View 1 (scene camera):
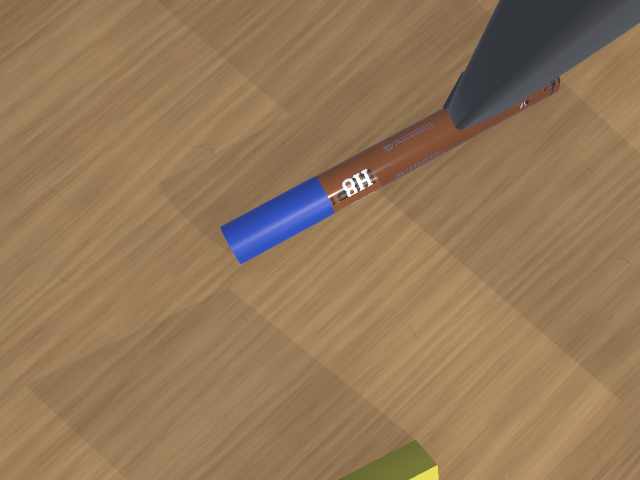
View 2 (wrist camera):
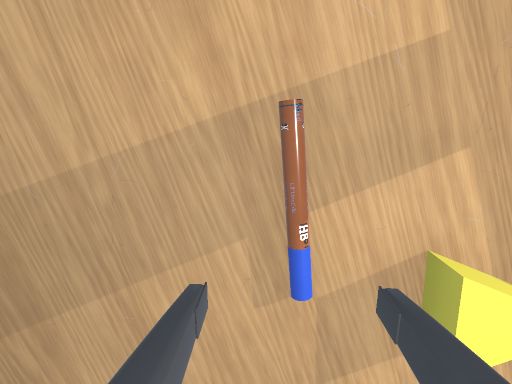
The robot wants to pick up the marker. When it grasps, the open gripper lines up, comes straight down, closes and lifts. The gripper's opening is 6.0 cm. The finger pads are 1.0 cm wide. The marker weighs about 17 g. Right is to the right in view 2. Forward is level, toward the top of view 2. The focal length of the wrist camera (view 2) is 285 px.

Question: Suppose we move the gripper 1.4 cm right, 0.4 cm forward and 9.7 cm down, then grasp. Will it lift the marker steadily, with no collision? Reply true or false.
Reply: false

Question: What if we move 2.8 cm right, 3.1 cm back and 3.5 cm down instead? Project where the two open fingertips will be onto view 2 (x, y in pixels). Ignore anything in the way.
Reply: [279, 312] and [402, 315]

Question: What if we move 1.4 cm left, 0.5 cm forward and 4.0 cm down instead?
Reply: [195, 240] and [318, 242]
